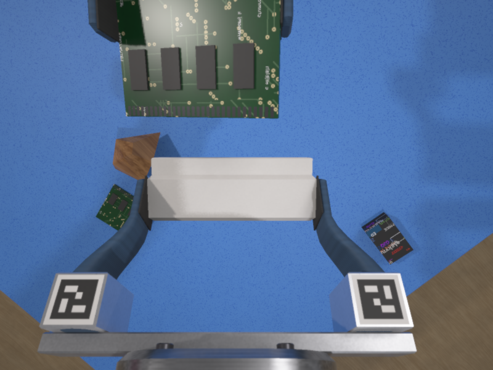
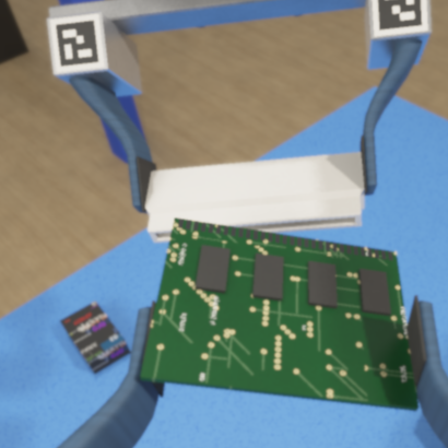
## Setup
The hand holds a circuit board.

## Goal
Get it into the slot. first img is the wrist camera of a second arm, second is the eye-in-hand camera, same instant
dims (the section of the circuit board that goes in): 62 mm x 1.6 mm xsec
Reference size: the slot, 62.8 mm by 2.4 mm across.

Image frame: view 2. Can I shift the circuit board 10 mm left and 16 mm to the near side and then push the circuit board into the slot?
No. That move goes the wrong way. Tilt the circuit board's tail end 7.3° to the far side, pivoting on its leading end. Roll it 18.1° counterclockwise, as seen from its tail end. Move the circuit board 10 mm left and 16 mm to the far side. Then guide it straight in.
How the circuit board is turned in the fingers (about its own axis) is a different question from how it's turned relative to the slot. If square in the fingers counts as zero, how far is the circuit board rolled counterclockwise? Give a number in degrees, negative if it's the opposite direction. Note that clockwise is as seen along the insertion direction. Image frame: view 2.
-13.3
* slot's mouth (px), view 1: [232, 157]
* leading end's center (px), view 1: [197, 117]
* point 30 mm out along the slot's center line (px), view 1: [231, 84]
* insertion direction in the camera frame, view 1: [0.00, 0.99, 0.12]
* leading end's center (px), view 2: [288, 236]
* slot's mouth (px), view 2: [254, 229]
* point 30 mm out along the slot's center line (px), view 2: [250, 310]
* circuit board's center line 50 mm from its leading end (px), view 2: [284, 392]
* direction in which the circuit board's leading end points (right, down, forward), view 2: [0.01, -0.78, 0.63]
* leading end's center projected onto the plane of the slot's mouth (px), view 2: [288, 194]
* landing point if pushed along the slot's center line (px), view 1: [197, 159]
